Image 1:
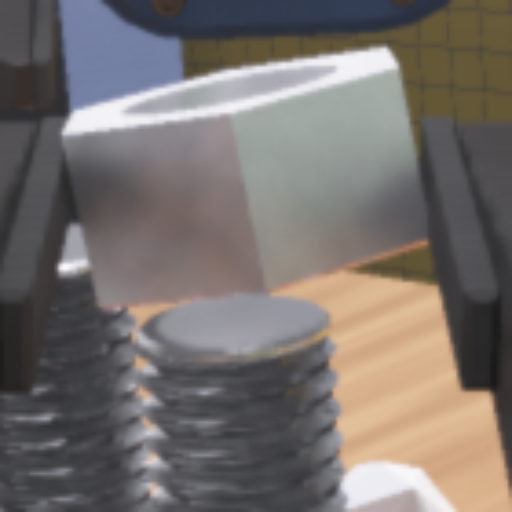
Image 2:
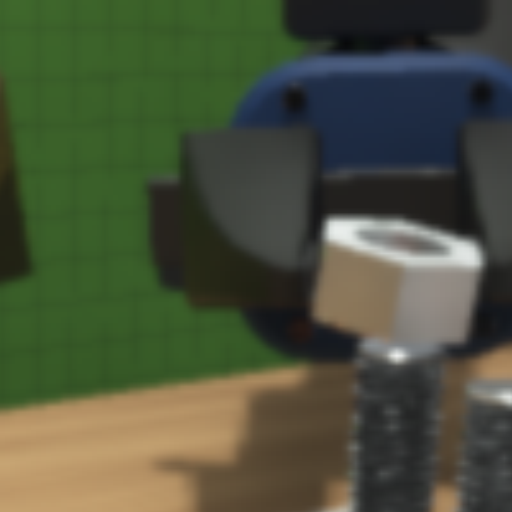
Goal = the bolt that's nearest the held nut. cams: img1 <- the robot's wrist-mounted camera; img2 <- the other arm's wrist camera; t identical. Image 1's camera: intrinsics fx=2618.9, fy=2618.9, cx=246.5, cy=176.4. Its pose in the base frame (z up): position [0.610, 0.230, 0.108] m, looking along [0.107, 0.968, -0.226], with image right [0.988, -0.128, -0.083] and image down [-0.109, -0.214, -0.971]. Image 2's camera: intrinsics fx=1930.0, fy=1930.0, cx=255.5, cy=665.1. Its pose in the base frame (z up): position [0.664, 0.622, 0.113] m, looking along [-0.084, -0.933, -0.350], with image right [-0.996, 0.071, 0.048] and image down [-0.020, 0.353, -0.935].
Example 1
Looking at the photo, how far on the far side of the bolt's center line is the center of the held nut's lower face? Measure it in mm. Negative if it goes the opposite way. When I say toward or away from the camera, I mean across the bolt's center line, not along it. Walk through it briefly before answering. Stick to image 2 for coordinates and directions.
Image 2: leading end at [387, 320], bolt at [402, 346]
Image 1: leading end at [264, 259], bolt at [233, 321]
Let g be the gap along the axis, d the offset away from image 2's camera, and s the offset to the right in image 2
s ≈ -2.1 mm
In image 2 it looks 3.2 mm out along the axis: 0.98 g + 0.19 d = 3.2
In image 1 it looks 3.4 mm out along the axis: 0.96 g - 0.28 d + 0.01 s = 3.4
Solving: g = 3.4 mm, d = -0.6 mm
Final answer: -0.6
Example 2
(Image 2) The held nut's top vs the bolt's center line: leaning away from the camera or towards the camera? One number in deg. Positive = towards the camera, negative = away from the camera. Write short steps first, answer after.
If it were straight, the held nut would be seen about 80° from end-on
It's seen about 75° from end-on
Its top leans 80 - 75 = 5° towards the camera, so its leading end points away from the camera
Final answer: +5
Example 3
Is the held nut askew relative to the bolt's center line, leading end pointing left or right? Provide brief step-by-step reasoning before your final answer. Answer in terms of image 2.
Leading end at [387, 320]
10 mm back along its center line: [402, 243]
If it were straight, that would be at [393, 241]
The difference has a component of 9.5 px right
At about 7.95 px/mm, that's 9.5 / 7.95 = 1.2 mm
Its top leans asin(1.2 / 10) = 7° that way, so its leading end points left
Final answer: Left
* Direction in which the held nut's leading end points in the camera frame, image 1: [0.20, 0.97, 0.14]
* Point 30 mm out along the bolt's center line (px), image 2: [420, 105]
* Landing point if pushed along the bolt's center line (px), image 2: [385, 346]
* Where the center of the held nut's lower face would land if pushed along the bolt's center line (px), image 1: [269, 315]
